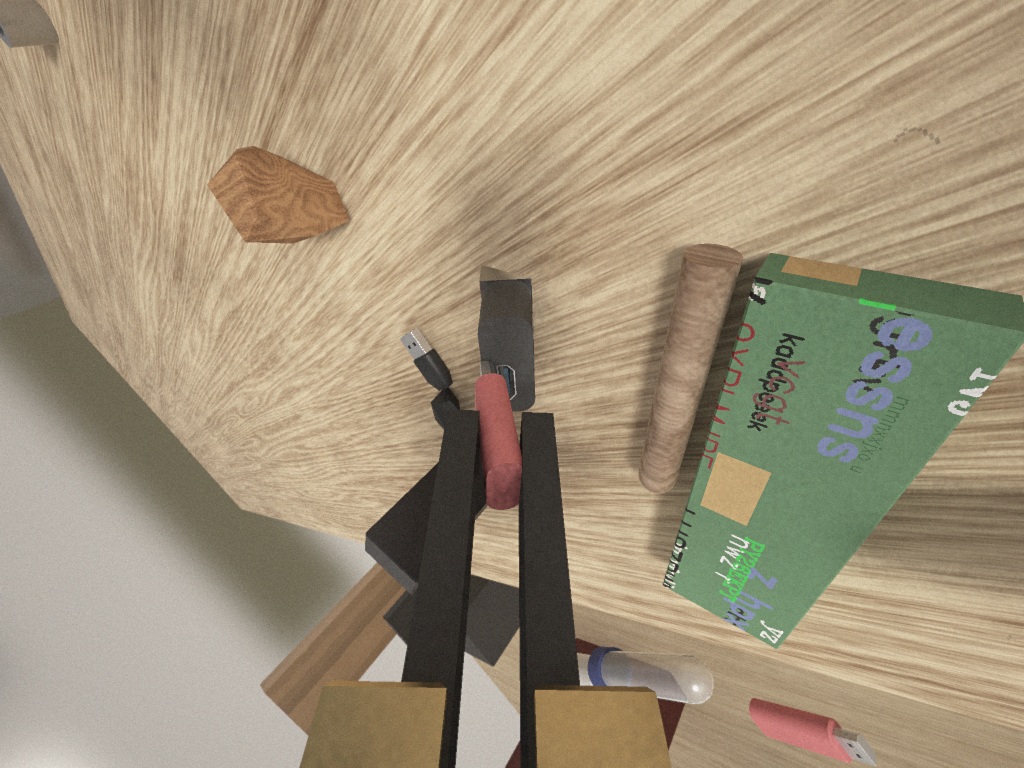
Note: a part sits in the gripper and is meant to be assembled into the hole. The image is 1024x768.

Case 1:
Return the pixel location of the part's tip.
[487, 377]
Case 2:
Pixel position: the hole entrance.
[506, 383]
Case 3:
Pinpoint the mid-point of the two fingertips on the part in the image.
[499, 433]
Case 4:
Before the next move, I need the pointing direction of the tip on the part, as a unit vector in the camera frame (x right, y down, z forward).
[-0.15, -0.64, 0.75]
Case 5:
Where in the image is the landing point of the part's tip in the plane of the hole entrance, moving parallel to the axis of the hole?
[487, 374]
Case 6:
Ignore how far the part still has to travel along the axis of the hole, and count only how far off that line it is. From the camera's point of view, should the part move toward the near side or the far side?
Toward the far side.
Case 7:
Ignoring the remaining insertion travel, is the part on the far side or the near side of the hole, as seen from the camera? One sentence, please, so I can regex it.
It is on the near side.
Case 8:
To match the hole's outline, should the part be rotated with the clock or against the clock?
against
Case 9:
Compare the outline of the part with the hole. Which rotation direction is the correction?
Counterclockwise
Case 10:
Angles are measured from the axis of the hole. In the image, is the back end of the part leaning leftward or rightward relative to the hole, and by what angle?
Rightward, 9°
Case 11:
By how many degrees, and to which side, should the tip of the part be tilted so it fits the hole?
9° to the right
